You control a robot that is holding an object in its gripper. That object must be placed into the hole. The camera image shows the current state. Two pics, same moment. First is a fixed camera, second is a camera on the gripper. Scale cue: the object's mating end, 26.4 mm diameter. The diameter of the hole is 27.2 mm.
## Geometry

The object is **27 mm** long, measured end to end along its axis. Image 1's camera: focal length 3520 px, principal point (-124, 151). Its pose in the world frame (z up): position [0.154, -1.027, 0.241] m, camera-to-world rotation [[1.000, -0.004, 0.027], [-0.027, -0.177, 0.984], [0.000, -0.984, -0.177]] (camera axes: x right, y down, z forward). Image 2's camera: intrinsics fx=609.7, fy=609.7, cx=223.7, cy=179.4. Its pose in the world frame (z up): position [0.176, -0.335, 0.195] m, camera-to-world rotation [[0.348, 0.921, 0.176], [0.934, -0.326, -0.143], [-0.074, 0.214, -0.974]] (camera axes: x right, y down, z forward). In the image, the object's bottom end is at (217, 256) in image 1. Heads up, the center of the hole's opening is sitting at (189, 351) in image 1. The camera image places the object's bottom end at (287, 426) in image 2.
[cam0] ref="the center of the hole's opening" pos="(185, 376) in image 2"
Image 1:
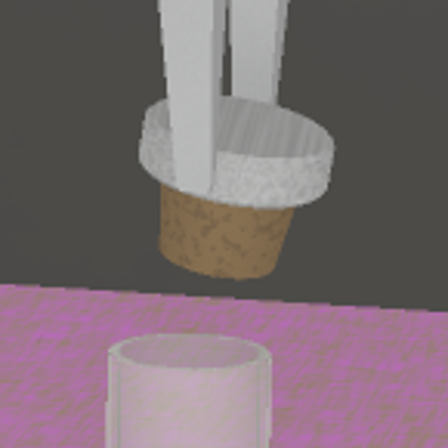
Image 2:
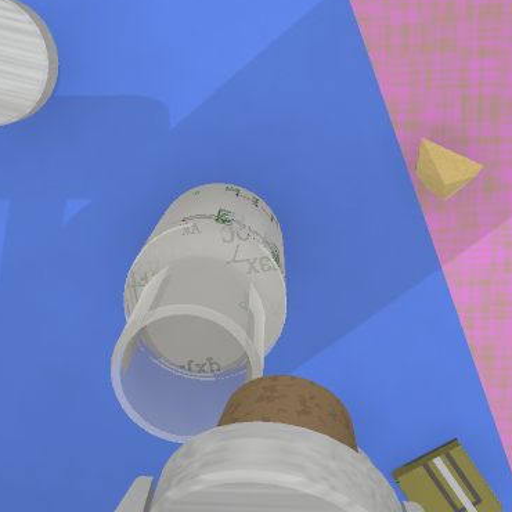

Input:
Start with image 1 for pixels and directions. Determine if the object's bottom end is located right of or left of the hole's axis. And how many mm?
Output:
right, 5 mm

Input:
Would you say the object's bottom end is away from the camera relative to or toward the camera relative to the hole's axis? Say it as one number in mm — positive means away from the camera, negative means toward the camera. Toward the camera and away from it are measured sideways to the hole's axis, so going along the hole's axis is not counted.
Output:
19

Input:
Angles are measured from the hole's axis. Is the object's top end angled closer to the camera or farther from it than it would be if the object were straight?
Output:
It's angled closer to the camera.
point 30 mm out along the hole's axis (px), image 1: (192, 197)
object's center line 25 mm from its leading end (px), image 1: (238, 136)
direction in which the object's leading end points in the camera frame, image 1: [-0.14, 0.93, 0.33]
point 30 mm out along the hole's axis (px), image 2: (159, 479)
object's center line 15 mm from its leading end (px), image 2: (278, 499)
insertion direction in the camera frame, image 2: [0.07, -0.21, 0.97]
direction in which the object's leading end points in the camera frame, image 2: [0.18, -0.38, 0.91]
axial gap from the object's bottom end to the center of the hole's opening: 15 mm
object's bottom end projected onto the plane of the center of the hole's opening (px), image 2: (285, 382)
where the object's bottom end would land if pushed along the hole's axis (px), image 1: (215, 329)

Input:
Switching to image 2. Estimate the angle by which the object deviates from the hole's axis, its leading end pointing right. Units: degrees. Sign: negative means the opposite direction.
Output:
5

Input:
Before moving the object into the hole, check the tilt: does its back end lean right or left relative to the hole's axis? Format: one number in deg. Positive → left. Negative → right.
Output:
5
